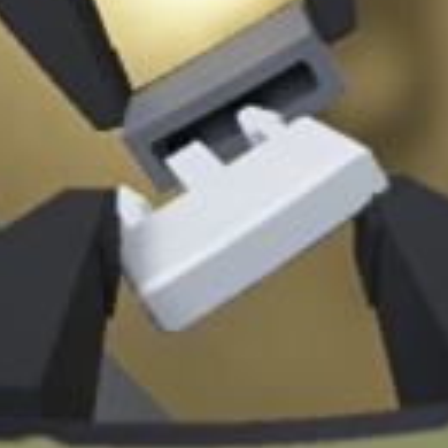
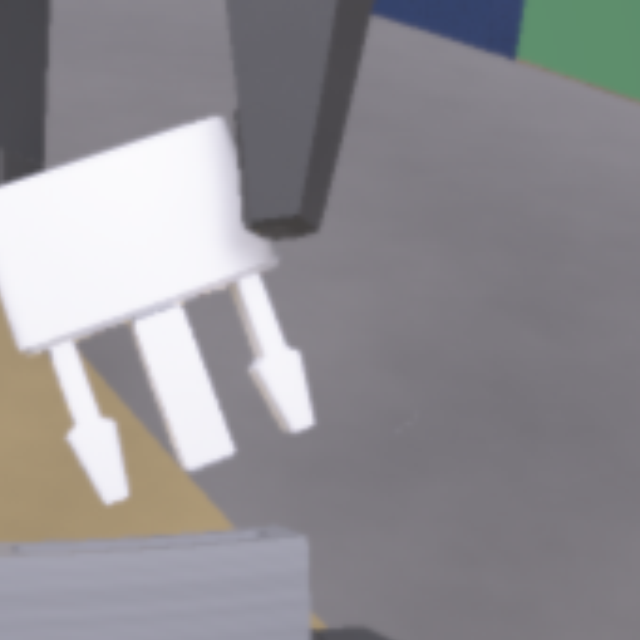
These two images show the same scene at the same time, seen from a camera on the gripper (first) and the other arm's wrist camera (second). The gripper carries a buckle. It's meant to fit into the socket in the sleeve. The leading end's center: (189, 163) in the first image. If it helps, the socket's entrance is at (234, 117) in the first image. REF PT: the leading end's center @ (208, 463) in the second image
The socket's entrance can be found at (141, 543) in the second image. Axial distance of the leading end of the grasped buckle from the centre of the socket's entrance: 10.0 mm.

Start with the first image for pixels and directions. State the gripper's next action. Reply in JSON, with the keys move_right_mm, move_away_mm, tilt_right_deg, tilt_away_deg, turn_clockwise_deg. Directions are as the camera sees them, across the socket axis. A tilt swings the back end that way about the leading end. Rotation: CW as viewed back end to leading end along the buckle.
{"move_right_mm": 8.0, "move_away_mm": -4.6, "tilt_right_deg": -15, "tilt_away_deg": 9, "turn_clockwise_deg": -2}
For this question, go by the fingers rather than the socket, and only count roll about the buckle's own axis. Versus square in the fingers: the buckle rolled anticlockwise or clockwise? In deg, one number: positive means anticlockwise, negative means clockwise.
29
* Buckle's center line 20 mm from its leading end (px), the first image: (220, 196)
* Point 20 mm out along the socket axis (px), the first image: (238, 163)
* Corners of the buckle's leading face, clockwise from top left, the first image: (109, 194), (251, 104), (267, 131), (127, 220)
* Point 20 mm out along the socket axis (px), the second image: (134, 390)
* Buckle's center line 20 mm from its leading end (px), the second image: (156, 320)
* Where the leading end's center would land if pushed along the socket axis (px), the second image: (212, 538)
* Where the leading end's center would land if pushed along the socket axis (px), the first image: (190, 140)
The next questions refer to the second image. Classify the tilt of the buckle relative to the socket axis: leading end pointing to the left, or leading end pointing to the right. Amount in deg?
Right, 17°
